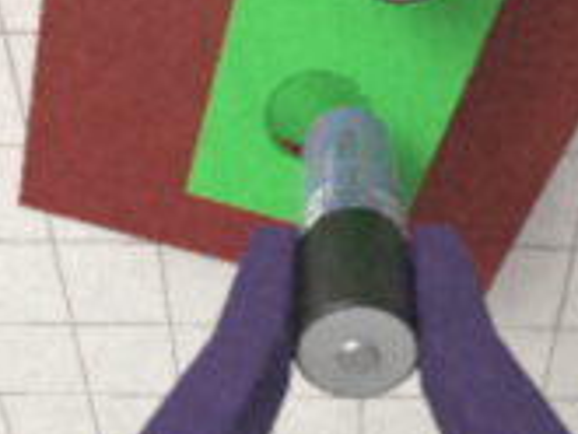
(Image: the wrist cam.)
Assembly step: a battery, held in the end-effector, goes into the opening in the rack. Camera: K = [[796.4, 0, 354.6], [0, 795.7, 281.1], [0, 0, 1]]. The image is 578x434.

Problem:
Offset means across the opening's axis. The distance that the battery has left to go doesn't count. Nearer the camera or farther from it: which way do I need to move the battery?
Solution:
Nearer the camera.

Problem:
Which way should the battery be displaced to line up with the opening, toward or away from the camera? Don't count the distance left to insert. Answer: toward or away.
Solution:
toward

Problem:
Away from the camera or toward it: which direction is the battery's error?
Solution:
Away from the camera.

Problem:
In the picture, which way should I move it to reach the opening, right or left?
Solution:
left

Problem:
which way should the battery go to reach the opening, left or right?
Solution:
left

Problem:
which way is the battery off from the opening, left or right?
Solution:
right
